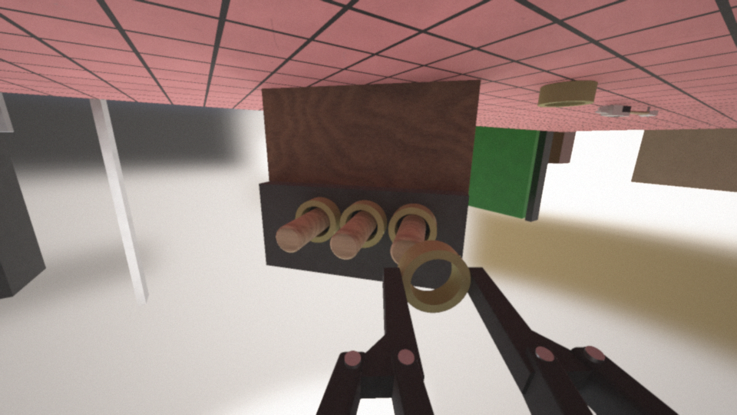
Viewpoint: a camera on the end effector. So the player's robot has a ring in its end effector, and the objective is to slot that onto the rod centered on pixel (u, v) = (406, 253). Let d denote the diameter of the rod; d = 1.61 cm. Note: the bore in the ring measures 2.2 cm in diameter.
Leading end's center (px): (428, 269)
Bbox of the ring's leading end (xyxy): [397, 240, 460, 297]
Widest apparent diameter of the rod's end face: 28 px
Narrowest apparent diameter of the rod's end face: 26 px
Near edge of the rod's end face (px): (407, 240)
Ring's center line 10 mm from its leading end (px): (435, 280)
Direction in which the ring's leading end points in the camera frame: [-0.04, -0.25, 0.97]
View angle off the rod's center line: 24 degrees
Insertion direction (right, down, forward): [0.25, -0.23, 0.94]
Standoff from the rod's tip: 0.5 cm
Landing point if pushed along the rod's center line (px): (429, 264)
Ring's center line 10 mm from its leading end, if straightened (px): (428, 280)

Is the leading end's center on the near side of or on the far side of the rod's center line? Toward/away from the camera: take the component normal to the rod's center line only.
Far side

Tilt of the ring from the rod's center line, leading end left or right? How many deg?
Left, 16 degrees

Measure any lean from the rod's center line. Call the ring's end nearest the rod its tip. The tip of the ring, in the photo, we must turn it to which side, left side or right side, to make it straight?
right
